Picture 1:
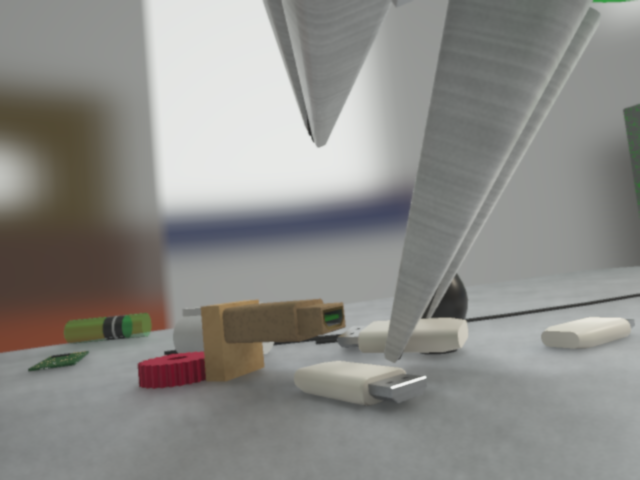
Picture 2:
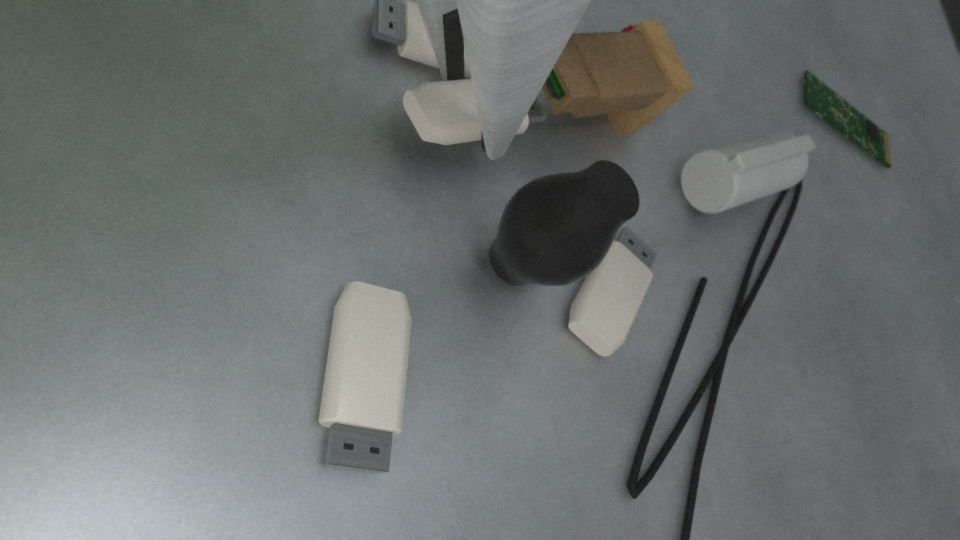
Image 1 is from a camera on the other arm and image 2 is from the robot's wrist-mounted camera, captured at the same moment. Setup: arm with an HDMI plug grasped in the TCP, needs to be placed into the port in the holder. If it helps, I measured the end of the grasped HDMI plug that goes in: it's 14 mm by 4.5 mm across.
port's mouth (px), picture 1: x=333, y=317
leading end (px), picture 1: x=345, y=337
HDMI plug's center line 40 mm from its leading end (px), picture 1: x=453, y=334
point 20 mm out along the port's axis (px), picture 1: x=384, y=314
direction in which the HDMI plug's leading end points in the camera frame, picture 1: [-0.88, 0.12, 0.47]
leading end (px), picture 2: x=533, y=102
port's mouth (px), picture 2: x=550, y=78
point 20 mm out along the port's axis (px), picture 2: x=499, y=82
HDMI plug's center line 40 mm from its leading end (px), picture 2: x=426, y=114
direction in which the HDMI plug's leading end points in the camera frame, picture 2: [0.77, -0.22, 0.59]
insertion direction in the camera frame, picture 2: [0.77, -0.22, 0.59]
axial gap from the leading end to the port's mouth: 0.25 cm
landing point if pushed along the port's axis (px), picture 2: x=539, y=101
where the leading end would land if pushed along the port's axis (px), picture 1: x=339, y=337
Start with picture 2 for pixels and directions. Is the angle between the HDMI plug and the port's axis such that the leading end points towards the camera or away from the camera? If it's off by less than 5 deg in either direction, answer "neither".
neither
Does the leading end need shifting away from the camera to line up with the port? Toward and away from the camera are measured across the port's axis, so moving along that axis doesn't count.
no
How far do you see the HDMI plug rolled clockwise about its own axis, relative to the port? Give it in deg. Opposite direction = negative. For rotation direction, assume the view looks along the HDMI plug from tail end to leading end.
-8.5
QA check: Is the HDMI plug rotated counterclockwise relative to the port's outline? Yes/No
Yes
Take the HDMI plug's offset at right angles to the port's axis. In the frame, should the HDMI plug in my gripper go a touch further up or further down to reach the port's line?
up
